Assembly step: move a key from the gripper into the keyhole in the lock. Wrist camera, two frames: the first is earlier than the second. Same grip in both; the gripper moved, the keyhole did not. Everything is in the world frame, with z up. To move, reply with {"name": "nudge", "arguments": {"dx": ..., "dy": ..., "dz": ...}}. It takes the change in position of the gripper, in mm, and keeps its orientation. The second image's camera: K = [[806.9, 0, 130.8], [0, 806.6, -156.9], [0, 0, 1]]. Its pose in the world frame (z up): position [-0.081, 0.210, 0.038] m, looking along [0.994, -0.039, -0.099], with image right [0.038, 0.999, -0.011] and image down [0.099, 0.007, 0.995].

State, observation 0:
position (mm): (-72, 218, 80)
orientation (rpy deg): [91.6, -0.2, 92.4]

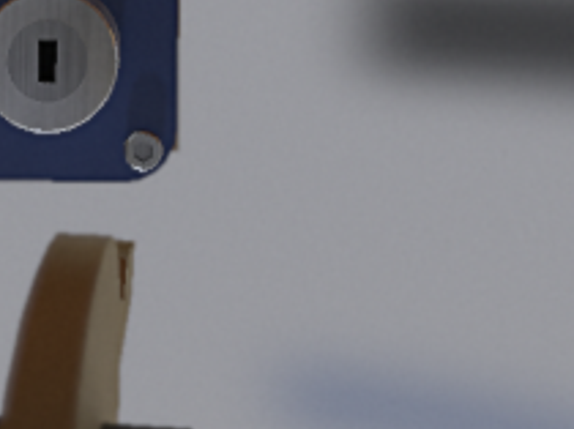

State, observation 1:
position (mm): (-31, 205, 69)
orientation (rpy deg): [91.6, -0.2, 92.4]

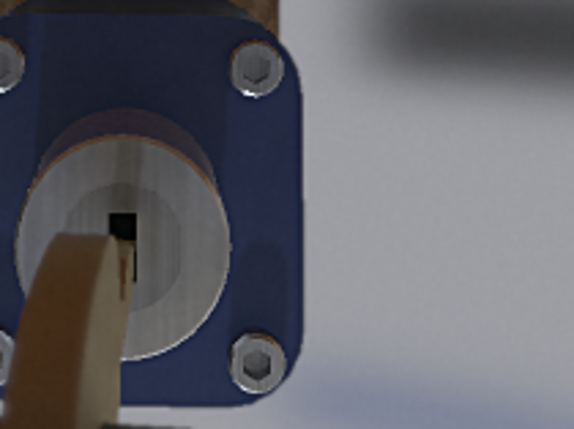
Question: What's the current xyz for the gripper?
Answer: (-31, 205, 69)

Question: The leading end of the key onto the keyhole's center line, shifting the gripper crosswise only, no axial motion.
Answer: {"name": "nudge", "arguments": {"dx": 0, "dy": 0, "dz": 0}}
